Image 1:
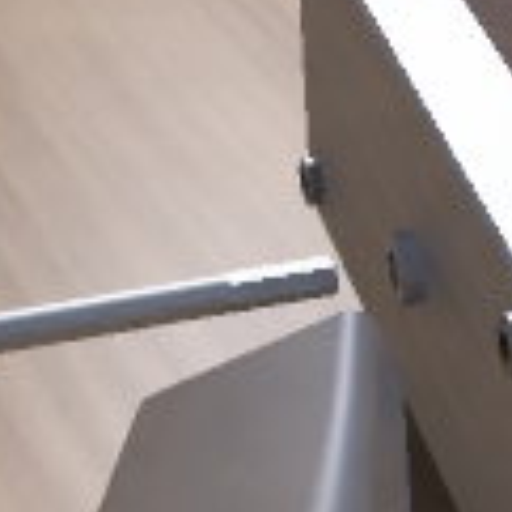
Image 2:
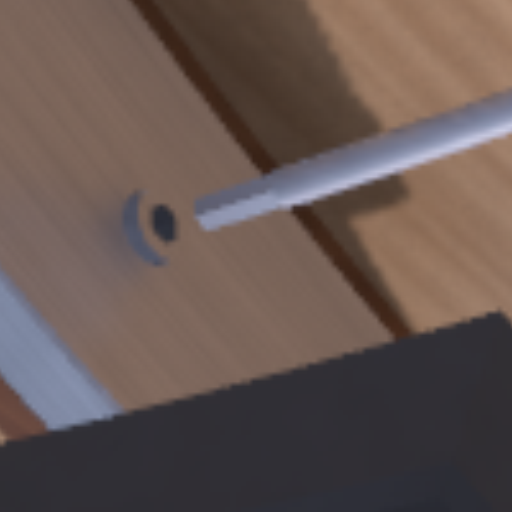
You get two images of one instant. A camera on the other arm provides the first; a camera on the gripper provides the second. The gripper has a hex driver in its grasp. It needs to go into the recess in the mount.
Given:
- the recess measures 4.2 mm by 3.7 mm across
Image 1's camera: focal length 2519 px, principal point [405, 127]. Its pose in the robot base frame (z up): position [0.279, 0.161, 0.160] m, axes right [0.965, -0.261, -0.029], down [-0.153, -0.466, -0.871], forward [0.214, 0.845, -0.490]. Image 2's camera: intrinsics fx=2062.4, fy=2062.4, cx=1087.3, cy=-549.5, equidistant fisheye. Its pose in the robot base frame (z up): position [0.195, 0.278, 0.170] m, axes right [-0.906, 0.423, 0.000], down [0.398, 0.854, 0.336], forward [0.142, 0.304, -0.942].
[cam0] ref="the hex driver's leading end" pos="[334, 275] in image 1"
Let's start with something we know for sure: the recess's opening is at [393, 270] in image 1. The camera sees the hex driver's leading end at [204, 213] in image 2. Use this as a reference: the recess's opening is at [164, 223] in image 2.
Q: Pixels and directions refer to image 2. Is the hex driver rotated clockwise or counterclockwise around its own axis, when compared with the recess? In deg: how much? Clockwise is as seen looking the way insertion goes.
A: Unclear from this view: somewhere between 19° clockwise and 31° counterclockwise. A closer look or another angle would help.
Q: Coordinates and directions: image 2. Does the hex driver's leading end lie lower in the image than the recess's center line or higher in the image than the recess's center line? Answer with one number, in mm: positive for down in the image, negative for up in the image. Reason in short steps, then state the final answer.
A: Tip at [204, 213], recess at [164, 223]
Gap along the axis ≈ 5.6 mm
Pushed straight in, it lands at [162, 227]
Its miss has a component of 2.9 px down in the image
Scale that way ≈ 10.59 px/mm
Offset = 2.9 / 10.59 = 0.3 mm
Answer: 0.3
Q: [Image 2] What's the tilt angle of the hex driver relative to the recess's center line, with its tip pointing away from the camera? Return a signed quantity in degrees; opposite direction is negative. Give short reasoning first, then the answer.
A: Tip at [204, 213]
30 mm back along its center line: [455, 129]
If it were straight, that would be at [455, 129]
The difference has a component of 0.0 px away from the camera
At about 5.93 px/mm, that's 0.0 / 5.93 = 0.0 mm
Its back end leans asin(0.0 / 30) = 0° that way
Answer: 0
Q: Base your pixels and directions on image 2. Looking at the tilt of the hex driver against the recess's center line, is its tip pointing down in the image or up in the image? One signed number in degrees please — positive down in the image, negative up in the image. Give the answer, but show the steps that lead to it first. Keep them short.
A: Tip at [204, 213]
30 mm back along its center line: [455, 129]
If it were straight, that would be at [455, 129]
The difference has a component of 0.0 px down in the image
At about 11.53 px/mm, that's 0.0 / 11.53 = 0.0 mm
Its back end leans asin(0.0 / 30) = 0° that way
Answer: 0
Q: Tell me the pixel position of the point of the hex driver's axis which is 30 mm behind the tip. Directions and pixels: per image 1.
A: [12, 330]
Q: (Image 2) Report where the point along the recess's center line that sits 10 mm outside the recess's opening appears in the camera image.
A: [240, 198]
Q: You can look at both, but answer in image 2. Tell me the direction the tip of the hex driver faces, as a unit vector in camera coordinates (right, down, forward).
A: [-0.91, 0.40, 0.14]
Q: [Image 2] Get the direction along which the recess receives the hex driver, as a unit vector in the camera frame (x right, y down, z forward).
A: [-0.91, 0.40, 0.14]
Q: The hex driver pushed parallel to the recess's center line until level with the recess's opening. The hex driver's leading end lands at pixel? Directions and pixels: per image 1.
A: [393, 265]
